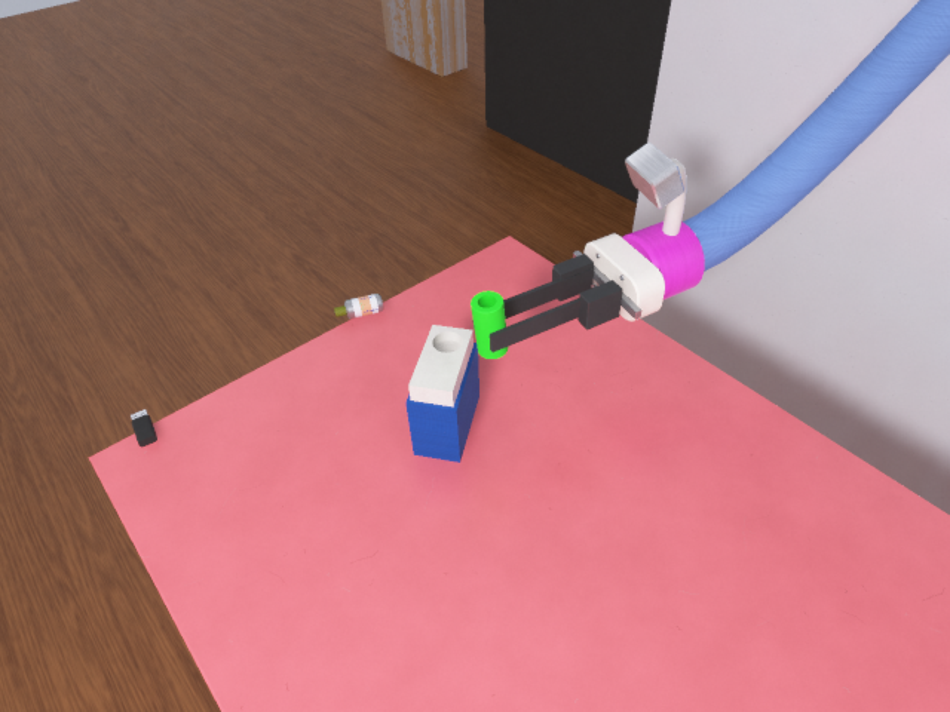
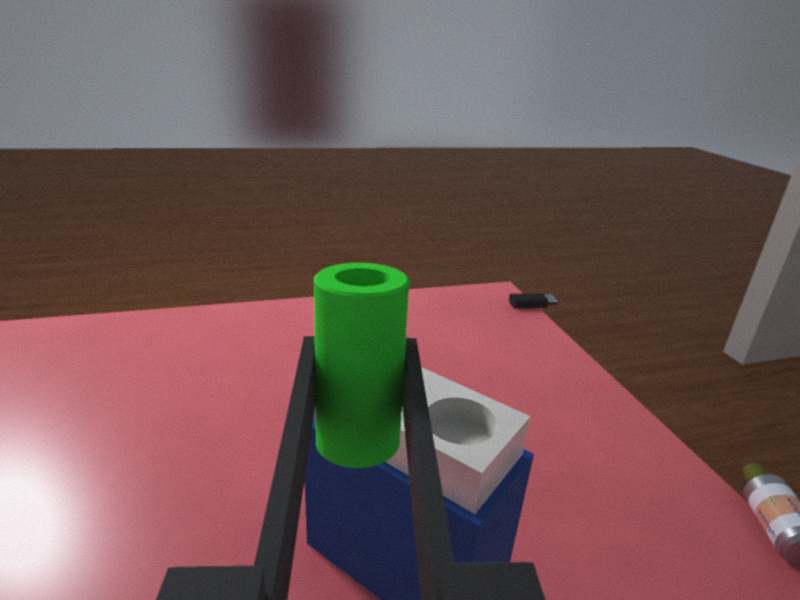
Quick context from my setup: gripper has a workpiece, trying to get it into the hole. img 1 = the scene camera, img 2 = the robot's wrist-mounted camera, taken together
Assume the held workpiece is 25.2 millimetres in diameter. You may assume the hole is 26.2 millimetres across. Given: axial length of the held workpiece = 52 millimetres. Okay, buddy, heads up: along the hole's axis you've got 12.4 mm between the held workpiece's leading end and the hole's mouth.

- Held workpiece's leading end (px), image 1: [492, 347]
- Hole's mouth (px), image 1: [447, 341]
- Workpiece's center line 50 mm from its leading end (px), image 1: [487, 303]
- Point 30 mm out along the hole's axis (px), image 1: [445, 315]
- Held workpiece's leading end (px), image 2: [358, 440]
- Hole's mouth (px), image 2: [460, 419]
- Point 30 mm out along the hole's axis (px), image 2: [470, 348]
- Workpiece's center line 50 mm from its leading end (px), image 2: [361, 284]
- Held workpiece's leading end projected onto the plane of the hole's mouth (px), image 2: [357, 471]
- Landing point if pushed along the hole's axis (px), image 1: [493, 358]
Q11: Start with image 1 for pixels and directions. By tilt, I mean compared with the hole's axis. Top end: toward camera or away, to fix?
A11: away
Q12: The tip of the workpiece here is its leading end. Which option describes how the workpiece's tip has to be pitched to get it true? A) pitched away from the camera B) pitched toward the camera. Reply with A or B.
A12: B
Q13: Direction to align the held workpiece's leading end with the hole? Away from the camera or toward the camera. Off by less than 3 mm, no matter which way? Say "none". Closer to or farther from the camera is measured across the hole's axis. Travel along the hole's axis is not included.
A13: Away
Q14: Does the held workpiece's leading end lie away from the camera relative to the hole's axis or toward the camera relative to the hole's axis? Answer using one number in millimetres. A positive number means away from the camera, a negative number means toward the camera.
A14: -22.4
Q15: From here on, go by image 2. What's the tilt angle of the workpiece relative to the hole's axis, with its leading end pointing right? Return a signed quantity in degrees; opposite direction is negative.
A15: 0.7
